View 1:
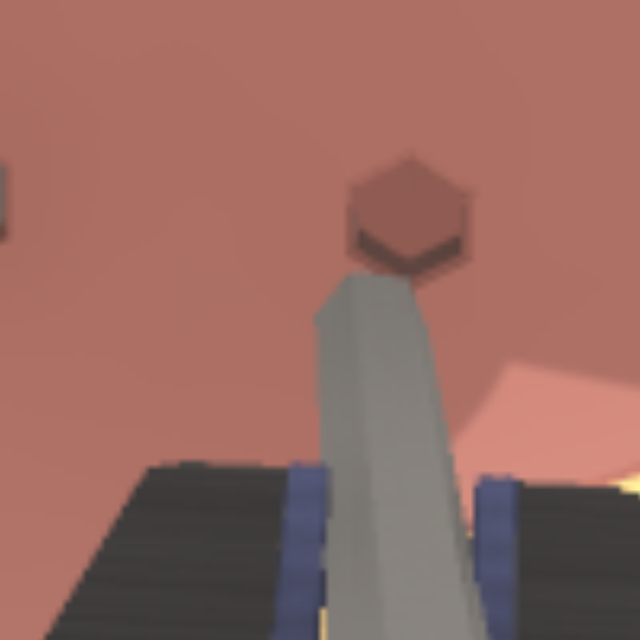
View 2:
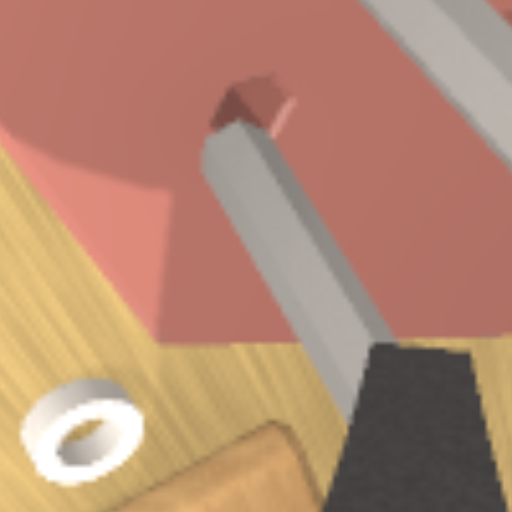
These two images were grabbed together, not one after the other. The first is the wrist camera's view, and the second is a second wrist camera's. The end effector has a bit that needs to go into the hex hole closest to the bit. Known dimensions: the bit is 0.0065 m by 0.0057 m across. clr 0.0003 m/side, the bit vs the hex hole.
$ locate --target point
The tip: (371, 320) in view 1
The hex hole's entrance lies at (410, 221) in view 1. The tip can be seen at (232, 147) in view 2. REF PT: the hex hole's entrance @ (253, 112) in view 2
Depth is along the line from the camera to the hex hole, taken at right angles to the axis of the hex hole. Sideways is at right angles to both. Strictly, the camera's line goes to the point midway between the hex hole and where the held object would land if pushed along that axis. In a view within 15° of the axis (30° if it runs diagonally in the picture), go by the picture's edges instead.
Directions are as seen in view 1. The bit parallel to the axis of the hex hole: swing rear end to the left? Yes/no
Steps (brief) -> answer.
Tip at (371, 320)
30 mm back along its center line: (392, 496)
If it were straight, that would be at (358, 452)
The difference has a component of 32.4 px to the right
At about 21.97 px/mm, that's 32.4 / 21.97 = 1.5 mm
Its rear end leans asin(1.5 / 30) = 3° that way, so its tip points to the left
=> yes
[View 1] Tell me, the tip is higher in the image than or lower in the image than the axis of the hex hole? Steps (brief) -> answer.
Tip at (371, 320), hex hole at (410, 221)
Gap along the axis ≈ 5.7 mm
Pushed straight in, it lands at (373, 301)
Its miss has a component of 79.8 px toward the bottom of the picture
Scale that way ≈ 16.93 px/mm
Offset = 79.8 / 16.93 = 4.7 mm
=> lower
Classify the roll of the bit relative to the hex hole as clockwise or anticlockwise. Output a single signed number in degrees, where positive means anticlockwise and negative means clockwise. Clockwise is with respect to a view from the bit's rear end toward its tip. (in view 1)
23
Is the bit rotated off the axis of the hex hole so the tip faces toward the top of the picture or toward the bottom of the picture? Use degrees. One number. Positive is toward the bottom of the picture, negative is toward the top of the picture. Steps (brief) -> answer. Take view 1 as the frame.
Tip at (371, 320)
30 mm back along its center line: (392, 496)
If it were straight, that would be at (358, 452)
The difference has a component of 45.4 px toward the bottom of the picture
At about 21.23 px/mm, that's 45.4 / 21.23 = 2.1 mm
Its rear end leans asin(2.1 / 30) = 4° that way, so its tip points toward the top of the picture
=> -4
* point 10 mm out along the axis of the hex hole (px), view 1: (409, 250)
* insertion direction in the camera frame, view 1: [-0.06, -0.32, 0.95]
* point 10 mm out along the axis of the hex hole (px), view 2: (306, 180)
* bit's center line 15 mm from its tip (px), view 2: (304, 268)
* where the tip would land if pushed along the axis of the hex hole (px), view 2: (202, 107)
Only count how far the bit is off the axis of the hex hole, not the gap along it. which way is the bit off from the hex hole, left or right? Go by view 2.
left
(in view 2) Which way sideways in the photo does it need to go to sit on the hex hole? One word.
right
